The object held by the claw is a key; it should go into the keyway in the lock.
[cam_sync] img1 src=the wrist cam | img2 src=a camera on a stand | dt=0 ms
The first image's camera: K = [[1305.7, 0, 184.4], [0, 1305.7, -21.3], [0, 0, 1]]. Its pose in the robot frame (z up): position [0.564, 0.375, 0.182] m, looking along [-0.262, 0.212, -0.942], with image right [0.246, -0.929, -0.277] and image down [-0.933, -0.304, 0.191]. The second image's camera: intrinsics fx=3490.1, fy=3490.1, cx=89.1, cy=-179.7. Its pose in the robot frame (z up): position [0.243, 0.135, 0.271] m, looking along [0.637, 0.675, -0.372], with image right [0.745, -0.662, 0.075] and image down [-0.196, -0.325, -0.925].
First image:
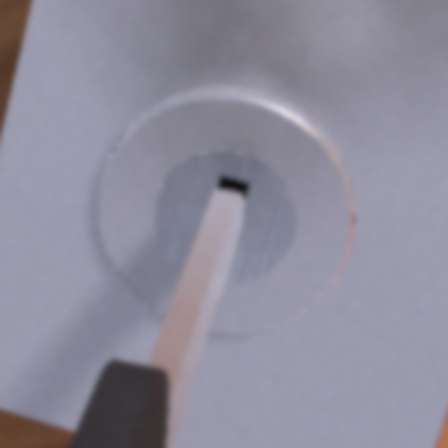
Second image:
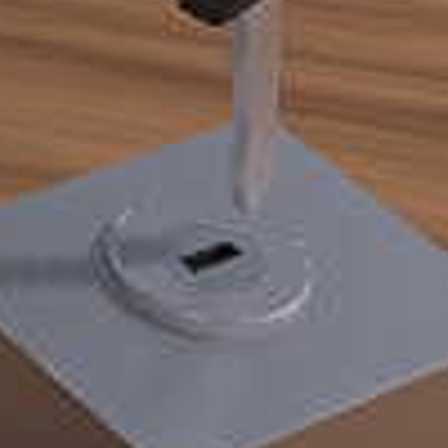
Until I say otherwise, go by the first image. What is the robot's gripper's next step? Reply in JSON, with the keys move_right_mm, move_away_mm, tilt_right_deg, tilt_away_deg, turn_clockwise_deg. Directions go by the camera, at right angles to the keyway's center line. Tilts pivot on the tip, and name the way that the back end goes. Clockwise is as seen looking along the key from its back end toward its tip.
{"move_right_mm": -0.4, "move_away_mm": 4.0, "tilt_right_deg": 4, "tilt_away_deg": -11, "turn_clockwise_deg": 9}
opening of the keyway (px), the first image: (224, 217)
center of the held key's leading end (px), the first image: (231, 209)
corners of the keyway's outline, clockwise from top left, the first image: (220, 174), (250, 183), (227, 260), (198, 251)
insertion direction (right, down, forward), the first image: [0.13, -0.24, 0.96]
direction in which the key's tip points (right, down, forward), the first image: [0.22, -0.39, 0.89]
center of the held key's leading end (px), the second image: (247, 205)
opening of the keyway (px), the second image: (210, 257)
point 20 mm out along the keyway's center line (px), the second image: (243, 120)
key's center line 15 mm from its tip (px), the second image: (250, 106)
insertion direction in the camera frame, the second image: [-0.18, 0.86, 0.47]
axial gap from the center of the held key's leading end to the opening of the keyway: 6.6 mm
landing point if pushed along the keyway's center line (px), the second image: (236, 249)
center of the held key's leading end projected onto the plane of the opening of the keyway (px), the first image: (237, 181)
